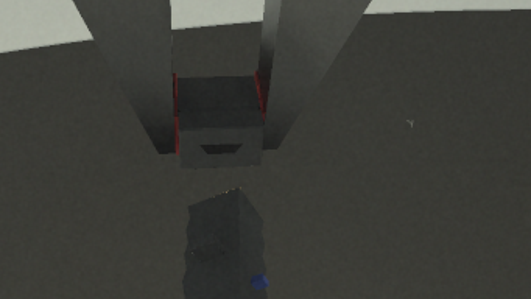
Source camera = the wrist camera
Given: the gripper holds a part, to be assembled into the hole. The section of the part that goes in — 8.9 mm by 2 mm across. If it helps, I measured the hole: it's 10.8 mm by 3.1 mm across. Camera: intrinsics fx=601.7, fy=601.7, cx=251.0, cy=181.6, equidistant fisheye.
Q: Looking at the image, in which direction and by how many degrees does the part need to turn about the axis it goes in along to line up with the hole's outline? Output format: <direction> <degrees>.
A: clockwise 29
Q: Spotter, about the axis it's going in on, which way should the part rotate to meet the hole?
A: Clockwise
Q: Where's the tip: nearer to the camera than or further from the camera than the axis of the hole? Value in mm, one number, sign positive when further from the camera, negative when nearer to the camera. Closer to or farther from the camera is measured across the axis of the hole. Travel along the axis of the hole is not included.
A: 1.9
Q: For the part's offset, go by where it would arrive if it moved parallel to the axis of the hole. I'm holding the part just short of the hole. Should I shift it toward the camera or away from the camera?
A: I should shift it toward the camera.
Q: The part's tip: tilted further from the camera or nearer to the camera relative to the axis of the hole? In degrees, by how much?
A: further, 1°
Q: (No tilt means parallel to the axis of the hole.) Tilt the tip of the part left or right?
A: Left
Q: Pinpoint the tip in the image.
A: x=226, y=195
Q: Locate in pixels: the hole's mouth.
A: x=221, y=149
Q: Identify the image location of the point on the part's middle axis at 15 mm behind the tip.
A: x=225, y=243
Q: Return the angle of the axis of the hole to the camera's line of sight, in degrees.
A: 41°
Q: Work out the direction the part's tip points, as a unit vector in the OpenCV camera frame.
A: [-0.02, -0.69, 0.72]
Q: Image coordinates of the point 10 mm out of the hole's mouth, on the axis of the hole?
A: x=224, y=176
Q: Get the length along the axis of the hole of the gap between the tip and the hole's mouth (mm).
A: 14.2 mm
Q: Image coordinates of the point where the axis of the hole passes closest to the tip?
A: x=226, y=189
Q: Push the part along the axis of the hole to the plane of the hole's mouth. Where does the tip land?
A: x=221, y=154
